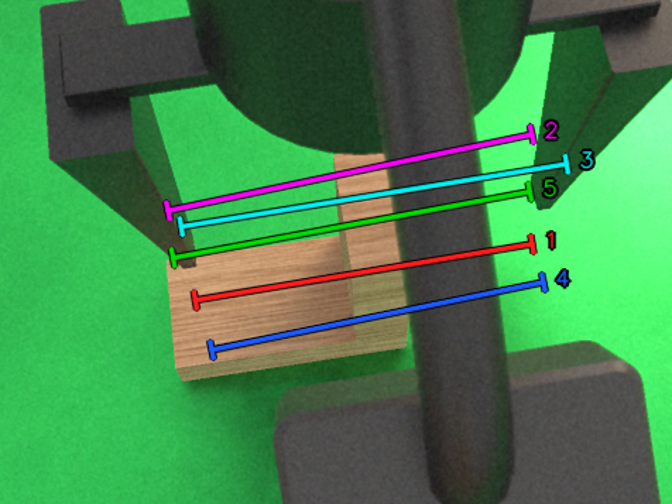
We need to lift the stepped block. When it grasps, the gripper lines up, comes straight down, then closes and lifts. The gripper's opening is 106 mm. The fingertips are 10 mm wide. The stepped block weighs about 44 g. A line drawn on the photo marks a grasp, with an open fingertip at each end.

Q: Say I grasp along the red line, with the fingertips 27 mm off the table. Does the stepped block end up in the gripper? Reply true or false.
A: true
